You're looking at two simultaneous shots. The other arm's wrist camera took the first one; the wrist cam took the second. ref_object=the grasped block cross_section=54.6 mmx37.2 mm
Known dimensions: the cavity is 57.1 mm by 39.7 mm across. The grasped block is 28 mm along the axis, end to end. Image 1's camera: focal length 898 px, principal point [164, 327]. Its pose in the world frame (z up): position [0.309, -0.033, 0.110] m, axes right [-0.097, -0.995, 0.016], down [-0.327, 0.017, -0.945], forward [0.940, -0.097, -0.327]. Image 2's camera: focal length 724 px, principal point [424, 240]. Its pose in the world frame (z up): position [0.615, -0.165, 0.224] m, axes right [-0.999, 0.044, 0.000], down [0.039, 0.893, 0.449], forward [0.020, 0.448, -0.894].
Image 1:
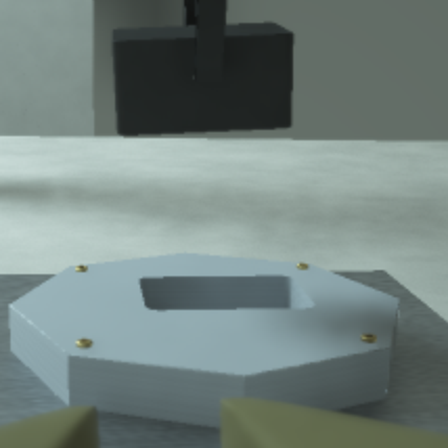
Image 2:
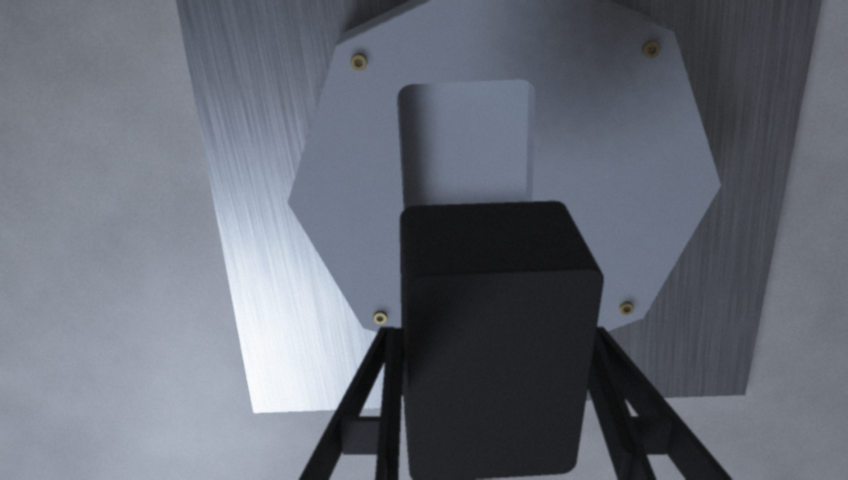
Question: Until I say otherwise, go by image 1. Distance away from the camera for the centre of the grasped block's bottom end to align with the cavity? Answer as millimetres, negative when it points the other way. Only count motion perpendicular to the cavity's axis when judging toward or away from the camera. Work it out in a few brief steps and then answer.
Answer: Image 1: leading end at [200, 121], cavity at [223, 291]
Image 2: leading end at [479, 305], cavity at [467, 175]
Let g be the gap along the axis, d the offset away from image 1's camera, and s the offset to the right in image 1
s ≈ -9.8 mm
In image 1 it looks 55.4 mm out along the axis: 0.96 g + 0.29 d = 55.4
In image 2 it looks -1.6 mm across the axis (right is positive): -0.96 d + 0.27 s = -1.6
Solving: g = 58.0 mm, d = -1.1 mm
Answer: 1.1
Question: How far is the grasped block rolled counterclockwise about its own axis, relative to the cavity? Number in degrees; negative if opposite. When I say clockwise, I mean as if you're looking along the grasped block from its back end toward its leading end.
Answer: -3
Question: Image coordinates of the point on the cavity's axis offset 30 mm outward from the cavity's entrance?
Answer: [226, 206]
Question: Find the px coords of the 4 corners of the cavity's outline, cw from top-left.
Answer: [137, 277], [290, 275], [318, 308], [146, 310]
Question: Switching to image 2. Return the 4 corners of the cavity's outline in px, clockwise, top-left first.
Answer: [395, 84], [535, 78], [531, 256], [406, 261]
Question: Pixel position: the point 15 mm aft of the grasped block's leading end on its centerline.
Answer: [489, 344]
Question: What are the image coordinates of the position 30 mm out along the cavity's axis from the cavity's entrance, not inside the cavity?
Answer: [473, 217]
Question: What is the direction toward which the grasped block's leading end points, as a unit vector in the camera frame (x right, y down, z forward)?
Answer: [-0.08, -0.50, 0.86]
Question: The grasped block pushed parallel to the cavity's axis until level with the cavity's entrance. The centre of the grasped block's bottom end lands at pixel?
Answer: [466, 205]
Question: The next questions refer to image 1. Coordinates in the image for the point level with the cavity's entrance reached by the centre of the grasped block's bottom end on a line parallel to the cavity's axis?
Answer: [195, 291]
